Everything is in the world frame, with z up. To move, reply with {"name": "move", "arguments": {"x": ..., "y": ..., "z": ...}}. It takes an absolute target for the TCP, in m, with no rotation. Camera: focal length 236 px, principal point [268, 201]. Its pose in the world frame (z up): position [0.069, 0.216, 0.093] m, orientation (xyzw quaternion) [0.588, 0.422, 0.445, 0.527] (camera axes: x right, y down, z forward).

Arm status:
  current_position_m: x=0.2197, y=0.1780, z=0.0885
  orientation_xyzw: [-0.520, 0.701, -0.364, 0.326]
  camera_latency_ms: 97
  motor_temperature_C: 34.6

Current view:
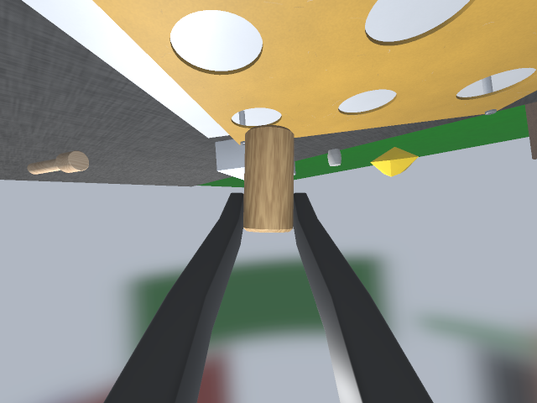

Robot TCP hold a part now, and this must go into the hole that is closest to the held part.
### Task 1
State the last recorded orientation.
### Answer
[-0.520, 0.701, -0.364, 0.326]
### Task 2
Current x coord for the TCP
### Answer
0.2197 m
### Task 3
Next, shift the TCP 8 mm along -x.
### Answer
{"name": "move", "arguments": {"x": 0.2117, "y": 0.1780, "z": 0.0885}}
